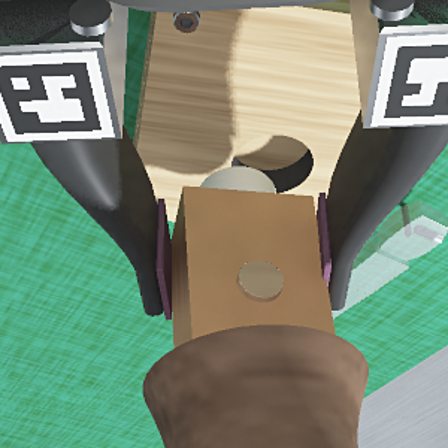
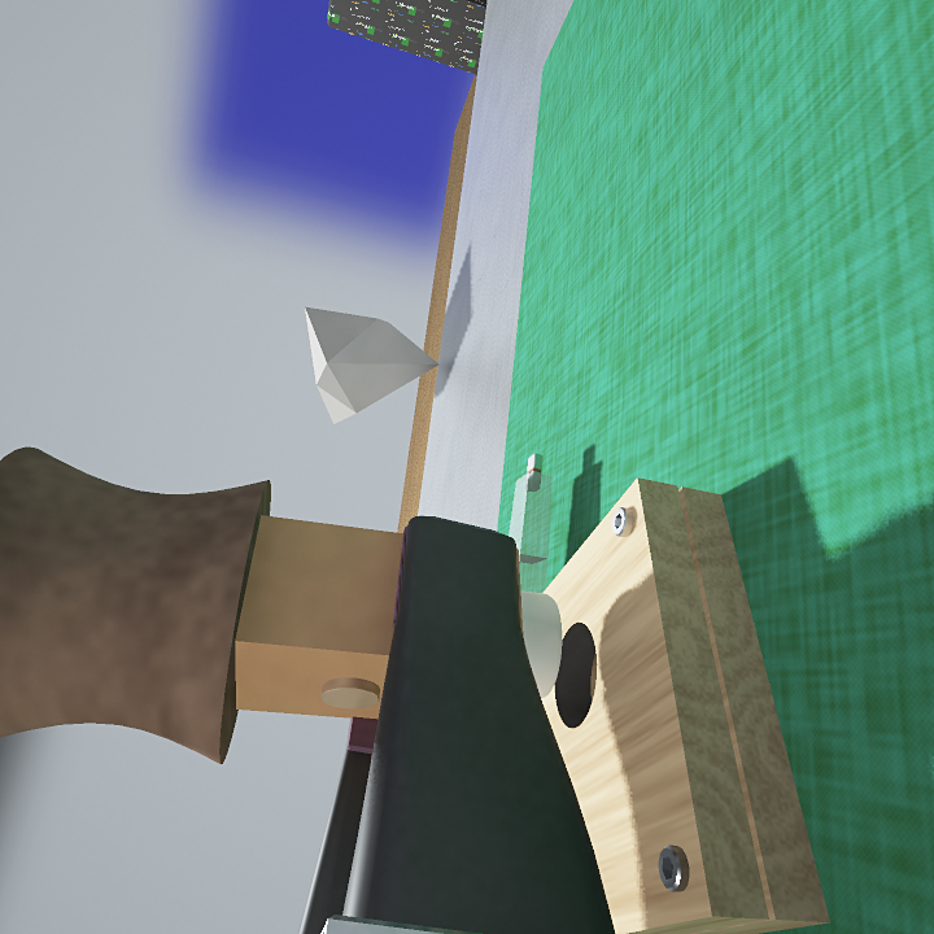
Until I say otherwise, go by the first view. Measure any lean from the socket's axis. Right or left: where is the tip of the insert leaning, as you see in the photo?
left

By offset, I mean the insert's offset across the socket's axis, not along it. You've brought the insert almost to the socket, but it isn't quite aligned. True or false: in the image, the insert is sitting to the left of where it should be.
True

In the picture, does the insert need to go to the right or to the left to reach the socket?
It needs to go to the right.

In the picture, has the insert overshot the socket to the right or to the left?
It has overshot to the left.

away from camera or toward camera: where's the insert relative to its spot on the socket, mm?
toward camera, 1.8 mm

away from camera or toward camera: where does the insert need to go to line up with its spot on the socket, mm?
away from camera, 1.8 mm
